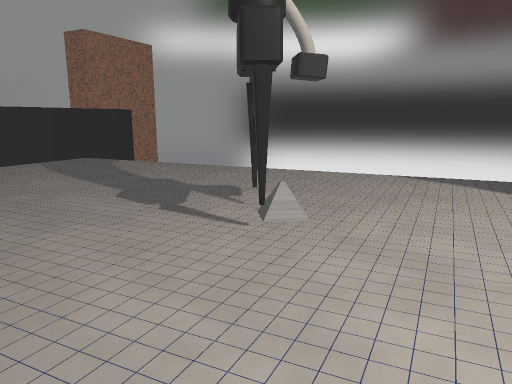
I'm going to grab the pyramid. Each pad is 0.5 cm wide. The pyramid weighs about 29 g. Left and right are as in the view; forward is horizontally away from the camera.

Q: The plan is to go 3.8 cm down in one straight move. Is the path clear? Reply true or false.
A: false
